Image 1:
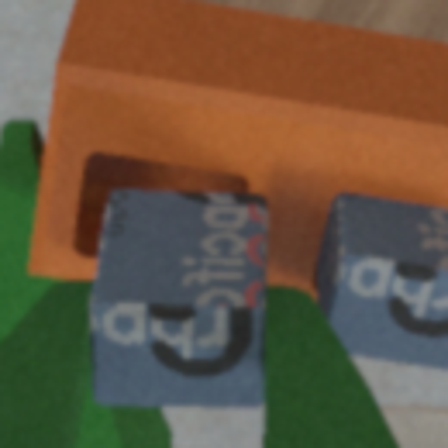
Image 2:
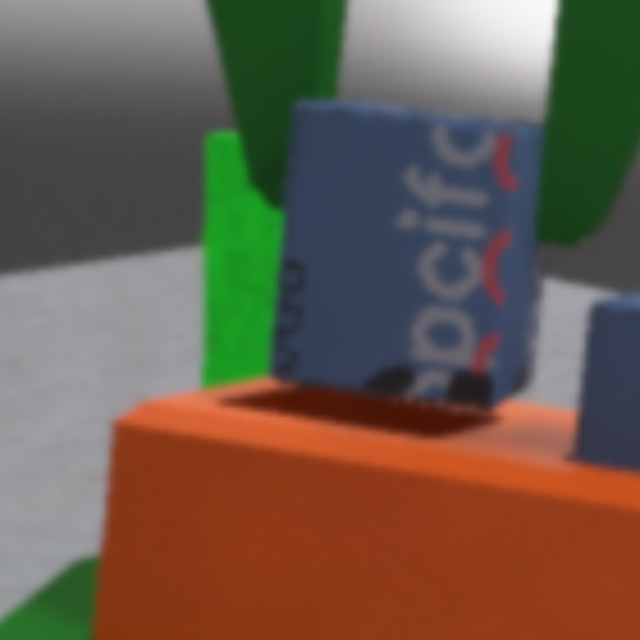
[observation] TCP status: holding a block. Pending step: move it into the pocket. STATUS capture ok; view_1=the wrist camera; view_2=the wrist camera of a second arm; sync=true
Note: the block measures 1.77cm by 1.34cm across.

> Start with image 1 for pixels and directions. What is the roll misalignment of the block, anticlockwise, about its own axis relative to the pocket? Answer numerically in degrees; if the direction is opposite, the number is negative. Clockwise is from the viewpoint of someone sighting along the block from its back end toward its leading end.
9

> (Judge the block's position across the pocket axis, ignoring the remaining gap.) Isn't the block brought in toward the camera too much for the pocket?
No

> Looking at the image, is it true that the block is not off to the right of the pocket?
No

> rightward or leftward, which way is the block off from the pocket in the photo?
rightward
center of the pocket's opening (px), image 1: [160, 216]
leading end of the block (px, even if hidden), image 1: [188, 238]
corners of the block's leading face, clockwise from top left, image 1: [113, 190], [262, 194], [260, 283], [116, 279]
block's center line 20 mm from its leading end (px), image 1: [177, 352]
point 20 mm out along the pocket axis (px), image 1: [145, 324]
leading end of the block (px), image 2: [404, 385]
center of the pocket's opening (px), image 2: [362, 410]
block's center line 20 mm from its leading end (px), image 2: [431, 128]
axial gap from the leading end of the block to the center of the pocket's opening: 2.6 mm
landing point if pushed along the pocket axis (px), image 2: [401, 417]
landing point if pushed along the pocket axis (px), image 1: [189, 225]
